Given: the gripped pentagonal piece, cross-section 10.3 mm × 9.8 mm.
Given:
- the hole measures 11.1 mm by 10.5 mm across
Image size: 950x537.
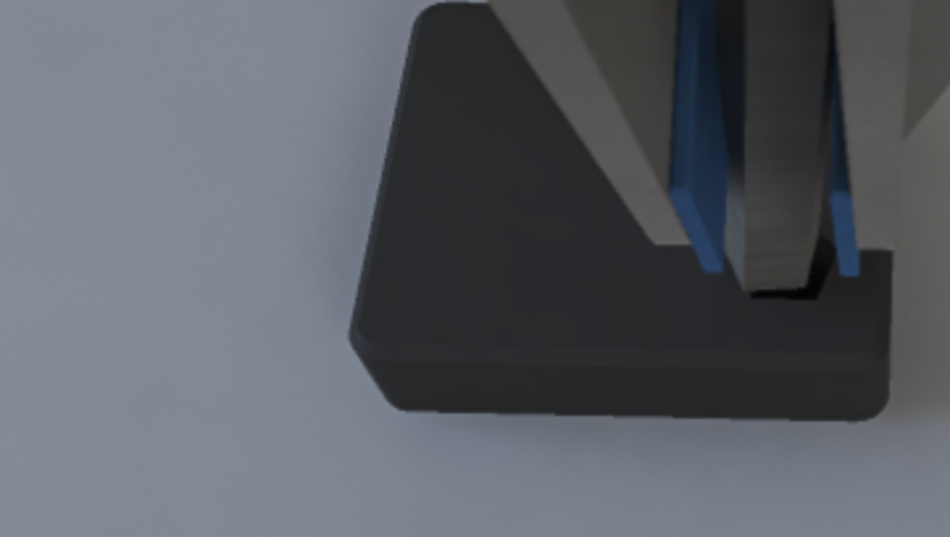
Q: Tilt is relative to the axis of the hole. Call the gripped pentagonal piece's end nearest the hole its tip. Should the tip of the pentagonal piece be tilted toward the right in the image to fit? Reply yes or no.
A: yes

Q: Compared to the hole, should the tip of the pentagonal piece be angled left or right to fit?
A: Right.

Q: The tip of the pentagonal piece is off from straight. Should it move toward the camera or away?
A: toward

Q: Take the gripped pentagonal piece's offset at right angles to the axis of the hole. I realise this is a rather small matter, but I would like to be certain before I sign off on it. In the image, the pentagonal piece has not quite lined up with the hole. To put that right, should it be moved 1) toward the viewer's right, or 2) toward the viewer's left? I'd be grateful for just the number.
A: 1

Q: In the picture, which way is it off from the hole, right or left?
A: left

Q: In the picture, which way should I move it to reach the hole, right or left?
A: right

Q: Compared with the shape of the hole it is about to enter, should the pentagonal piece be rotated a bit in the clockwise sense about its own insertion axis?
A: Yes

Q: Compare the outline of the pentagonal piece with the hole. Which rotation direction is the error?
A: Counterclockwise

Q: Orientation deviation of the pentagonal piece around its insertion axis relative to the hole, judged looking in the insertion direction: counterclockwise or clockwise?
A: counterclockwise
